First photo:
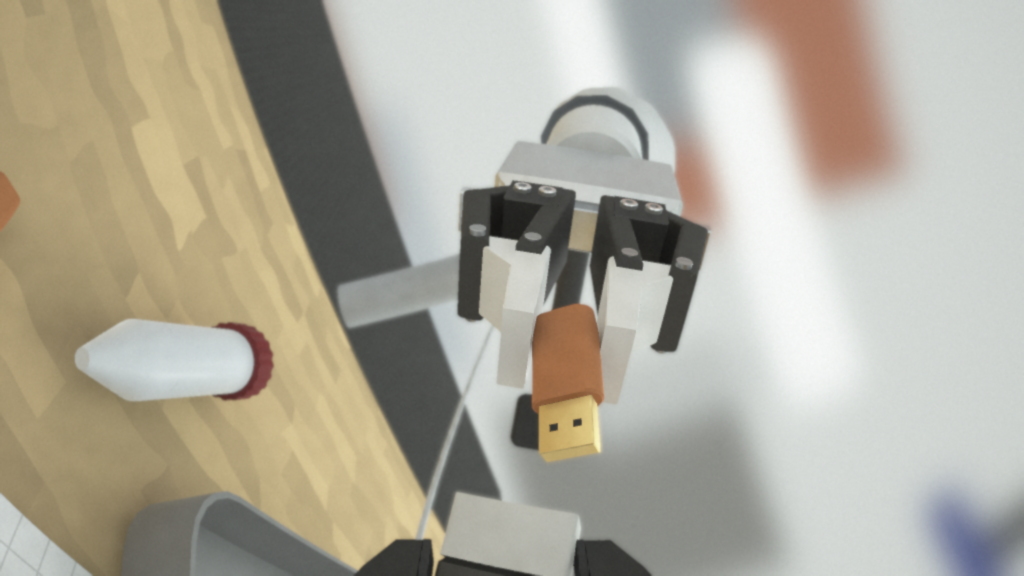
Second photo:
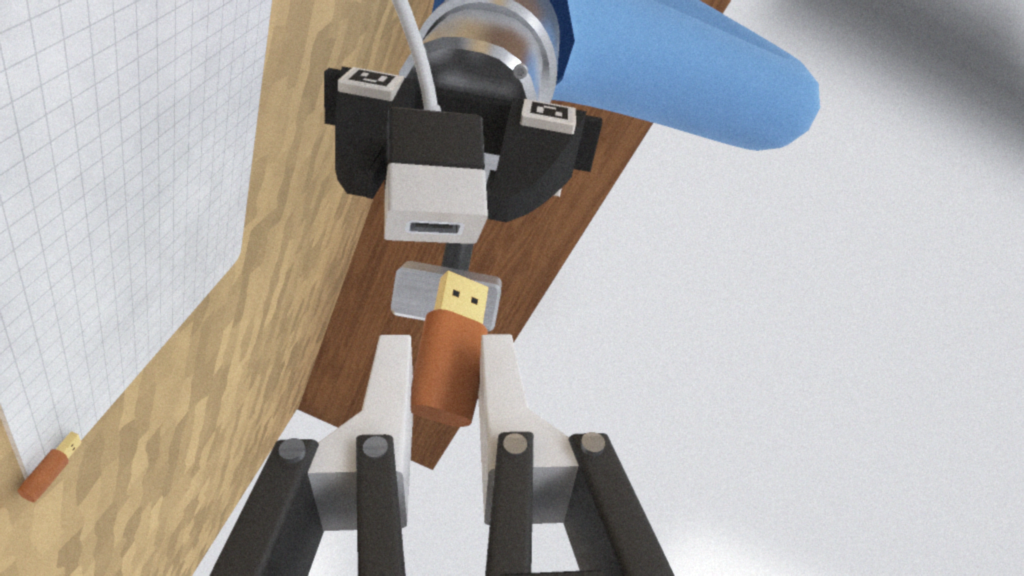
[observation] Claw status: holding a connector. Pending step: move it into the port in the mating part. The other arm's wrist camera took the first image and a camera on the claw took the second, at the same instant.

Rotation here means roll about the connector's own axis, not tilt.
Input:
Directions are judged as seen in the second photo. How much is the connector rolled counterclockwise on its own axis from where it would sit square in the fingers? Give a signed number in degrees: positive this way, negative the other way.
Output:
-26
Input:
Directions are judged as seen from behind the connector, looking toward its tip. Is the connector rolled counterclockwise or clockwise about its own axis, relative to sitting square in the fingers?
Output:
clockwise
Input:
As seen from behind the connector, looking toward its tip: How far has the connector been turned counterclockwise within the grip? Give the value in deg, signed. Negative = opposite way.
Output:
-26
